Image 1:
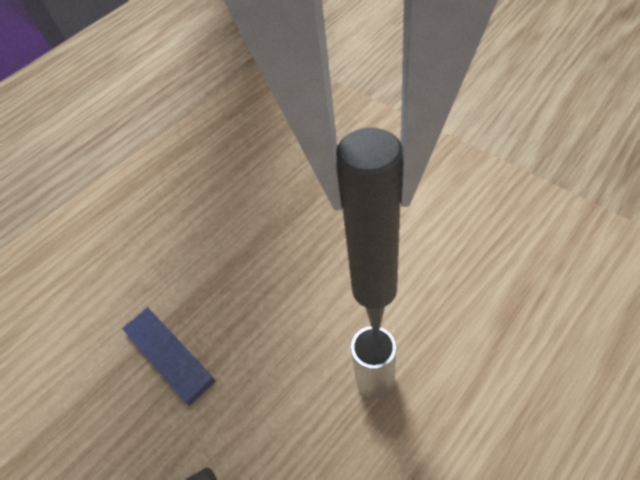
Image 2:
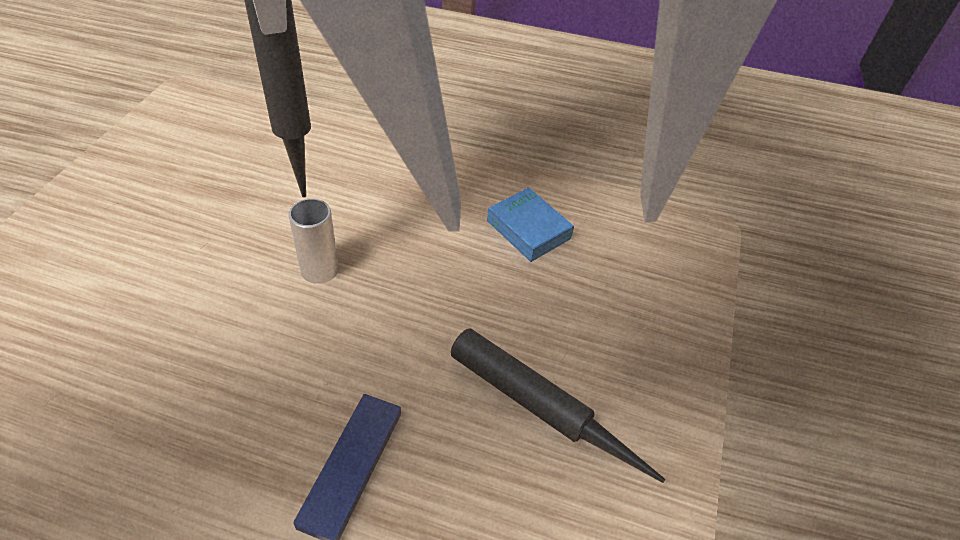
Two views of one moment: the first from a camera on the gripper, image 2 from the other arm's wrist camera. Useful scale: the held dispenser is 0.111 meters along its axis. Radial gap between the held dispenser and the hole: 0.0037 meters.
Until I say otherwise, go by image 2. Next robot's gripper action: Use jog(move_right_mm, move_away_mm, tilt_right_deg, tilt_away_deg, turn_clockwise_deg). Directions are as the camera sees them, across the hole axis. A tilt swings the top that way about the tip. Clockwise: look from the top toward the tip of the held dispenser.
jog(1.2, -1.3, 0, 0, 0)
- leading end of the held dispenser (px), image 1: (376, 335)
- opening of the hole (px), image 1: (373, 346)
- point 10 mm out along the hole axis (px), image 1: (372, 337)
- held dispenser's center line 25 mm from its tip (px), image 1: (375, 308)
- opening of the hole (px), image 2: (309, 212)
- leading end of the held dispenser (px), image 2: (304, 196)
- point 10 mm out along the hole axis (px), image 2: (307, 197)
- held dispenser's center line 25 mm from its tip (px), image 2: (296, 155)
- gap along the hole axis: 9.7 mm
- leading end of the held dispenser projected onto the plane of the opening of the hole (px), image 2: (306, 210)
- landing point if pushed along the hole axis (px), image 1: (376, 344)
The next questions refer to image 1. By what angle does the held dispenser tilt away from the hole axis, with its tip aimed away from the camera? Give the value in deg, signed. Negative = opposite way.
0
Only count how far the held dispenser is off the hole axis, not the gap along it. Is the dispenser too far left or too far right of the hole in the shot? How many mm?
Right, 1.5 mm
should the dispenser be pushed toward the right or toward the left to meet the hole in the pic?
toward the left
